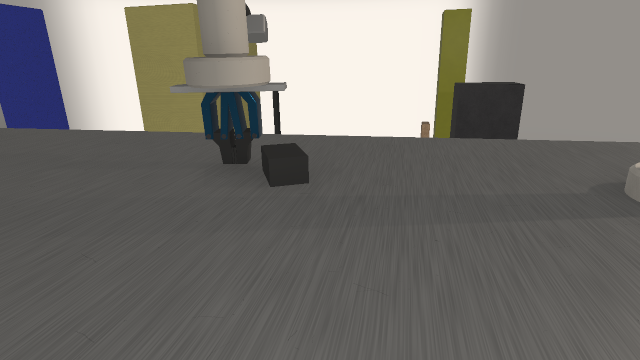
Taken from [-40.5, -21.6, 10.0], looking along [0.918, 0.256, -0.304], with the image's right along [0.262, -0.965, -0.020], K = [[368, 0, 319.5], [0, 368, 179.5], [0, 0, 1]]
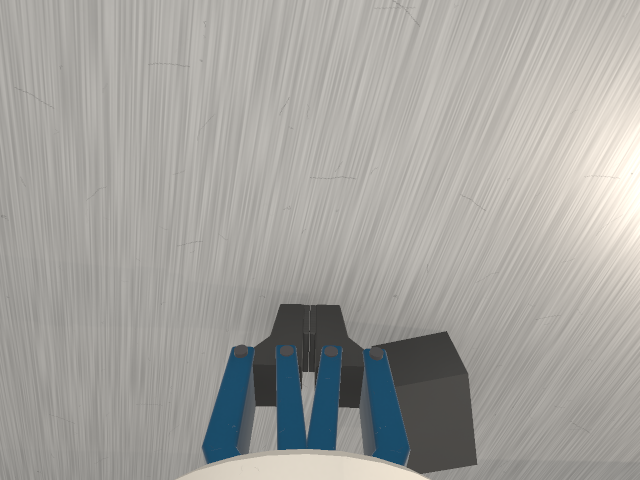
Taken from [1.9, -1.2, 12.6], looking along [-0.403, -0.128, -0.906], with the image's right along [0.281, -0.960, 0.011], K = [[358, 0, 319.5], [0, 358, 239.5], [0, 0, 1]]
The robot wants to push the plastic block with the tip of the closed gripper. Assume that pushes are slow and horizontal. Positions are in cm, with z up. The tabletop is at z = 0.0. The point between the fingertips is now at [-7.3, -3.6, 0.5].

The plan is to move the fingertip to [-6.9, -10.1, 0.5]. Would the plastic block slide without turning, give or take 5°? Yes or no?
No
